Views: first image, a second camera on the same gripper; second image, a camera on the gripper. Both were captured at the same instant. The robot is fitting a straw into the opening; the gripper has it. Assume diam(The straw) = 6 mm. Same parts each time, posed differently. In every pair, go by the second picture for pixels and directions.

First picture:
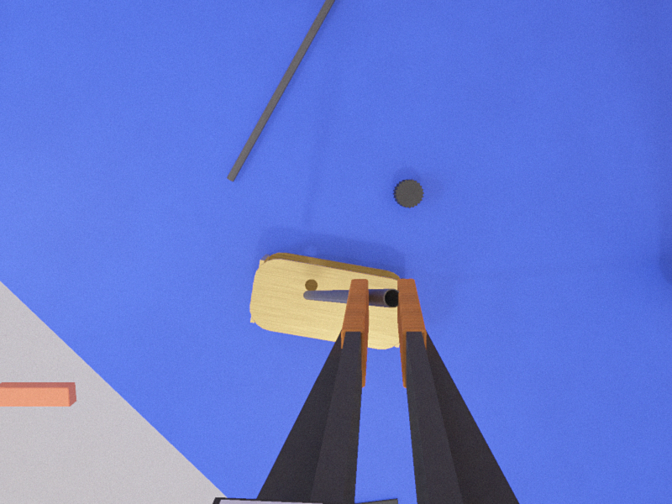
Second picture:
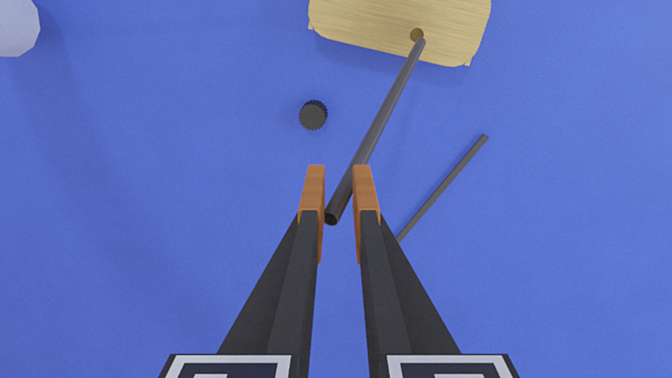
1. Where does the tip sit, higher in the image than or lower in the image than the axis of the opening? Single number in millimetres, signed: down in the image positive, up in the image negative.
+0.5
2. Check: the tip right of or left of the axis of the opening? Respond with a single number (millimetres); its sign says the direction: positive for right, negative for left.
+0.9

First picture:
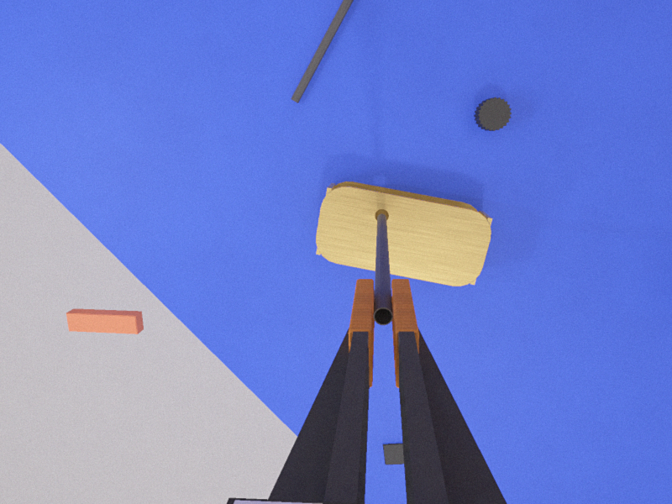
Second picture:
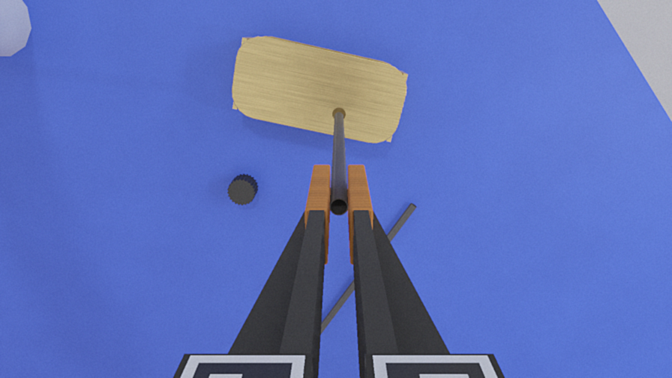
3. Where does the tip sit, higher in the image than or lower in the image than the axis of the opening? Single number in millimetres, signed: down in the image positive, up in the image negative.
0.0
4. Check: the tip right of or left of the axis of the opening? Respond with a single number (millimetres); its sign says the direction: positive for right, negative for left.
0.0

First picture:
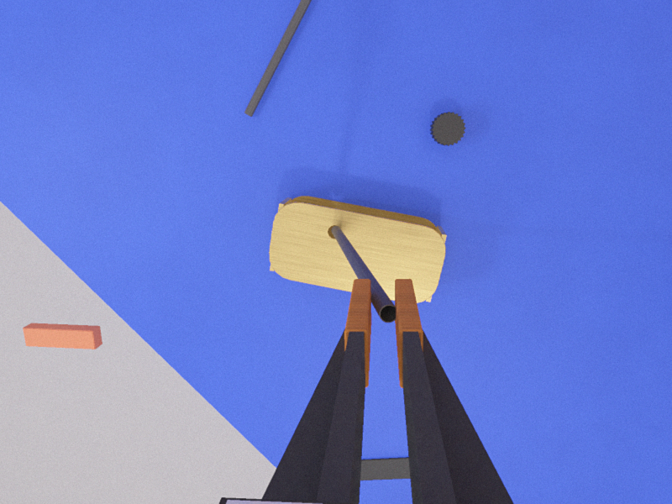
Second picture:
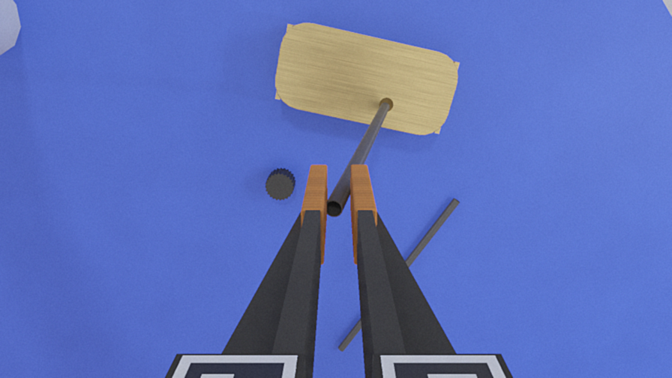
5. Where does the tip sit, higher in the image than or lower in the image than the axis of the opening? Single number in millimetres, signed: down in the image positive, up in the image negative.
+1.4
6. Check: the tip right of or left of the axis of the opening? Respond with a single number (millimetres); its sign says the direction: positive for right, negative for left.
-0.9

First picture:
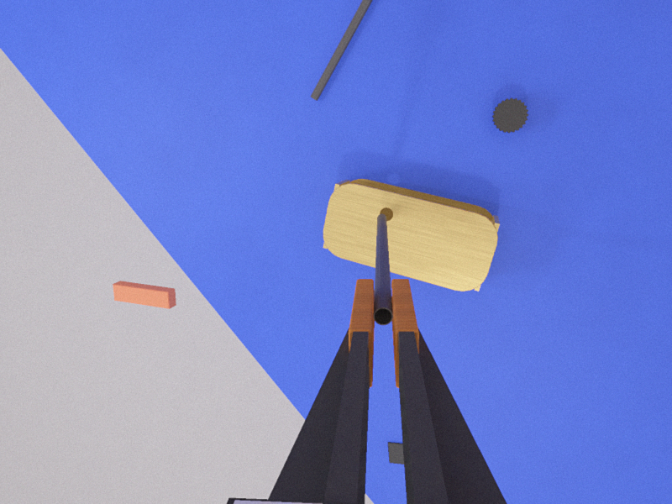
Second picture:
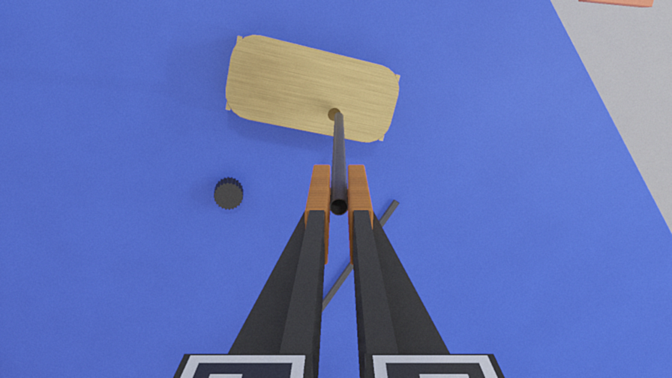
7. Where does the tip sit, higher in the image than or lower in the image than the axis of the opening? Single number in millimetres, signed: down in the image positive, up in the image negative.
-0.5
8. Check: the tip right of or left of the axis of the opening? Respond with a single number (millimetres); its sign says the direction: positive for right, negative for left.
+0.8

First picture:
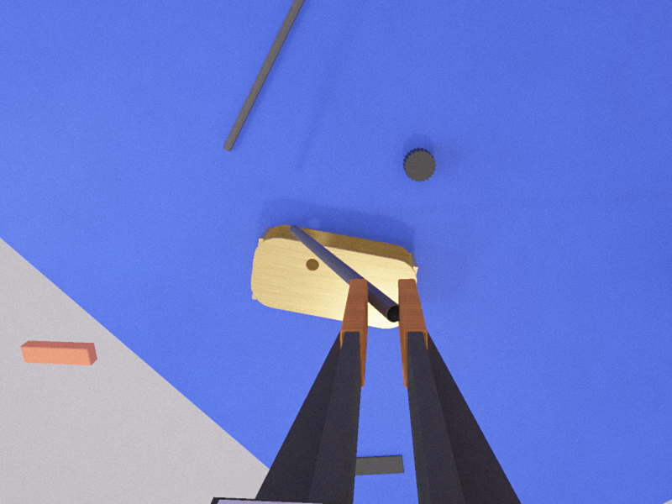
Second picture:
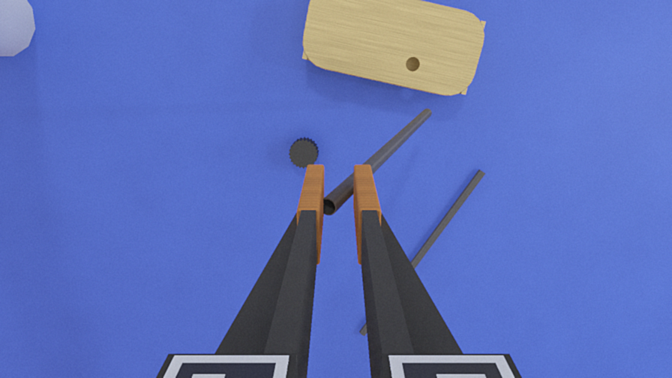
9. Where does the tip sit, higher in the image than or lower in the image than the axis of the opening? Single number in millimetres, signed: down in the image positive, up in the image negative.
+30.0
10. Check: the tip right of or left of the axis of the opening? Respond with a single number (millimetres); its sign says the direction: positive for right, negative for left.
+8.0
